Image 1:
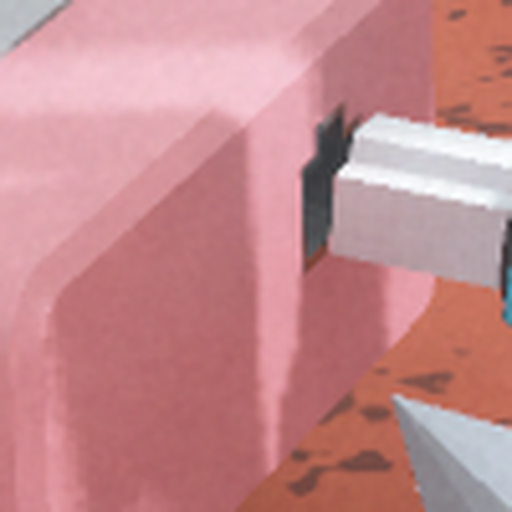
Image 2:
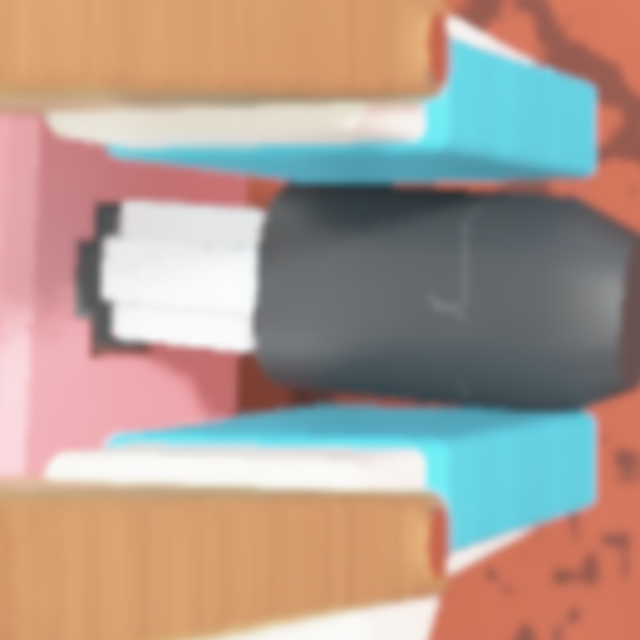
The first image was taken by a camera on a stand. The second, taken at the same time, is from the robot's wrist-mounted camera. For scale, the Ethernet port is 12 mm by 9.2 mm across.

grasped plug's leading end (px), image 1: (356,189)
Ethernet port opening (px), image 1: (332,192)
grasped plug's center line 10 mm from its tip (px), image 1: (476,214)
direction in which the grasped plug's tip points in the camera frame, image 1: [-0.92, -0.21, 0.33]
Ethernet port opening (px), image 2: (123,279)
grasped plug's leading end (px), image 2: (137,268)
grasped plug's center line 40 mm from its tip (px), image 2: (561,306)
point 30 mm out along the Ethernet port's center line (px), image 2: (413,301)
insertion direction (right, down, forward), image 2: [-0.86, -0.06, 0.51]
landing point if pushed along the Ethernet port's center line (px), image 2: (123,267)
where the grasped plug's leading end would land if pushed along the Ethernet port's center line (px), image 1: (336,187)

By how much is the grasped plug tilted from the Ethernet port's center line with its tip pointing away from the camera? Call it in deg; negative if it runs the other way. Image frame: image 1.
-1

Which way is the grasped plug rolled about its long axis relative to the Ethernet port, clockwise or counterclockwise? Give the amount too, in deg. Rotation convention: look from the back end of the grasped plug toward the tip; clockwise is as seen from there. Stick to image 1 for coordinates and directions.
0°

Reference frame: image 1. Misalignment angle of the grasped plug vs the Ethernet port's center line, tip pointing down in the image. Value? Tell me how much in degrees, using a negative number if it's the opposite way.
-6

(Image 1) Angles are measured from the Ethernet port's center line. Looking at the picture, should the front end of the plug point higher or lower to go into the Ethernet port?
lower

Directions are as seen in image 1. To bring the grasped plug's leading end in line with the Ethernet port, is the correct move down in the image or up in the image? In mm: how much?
down, 0.4 mm

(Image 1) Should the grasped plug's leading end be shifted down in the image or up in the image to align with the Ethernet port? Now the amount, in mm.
down, 0.4 mm
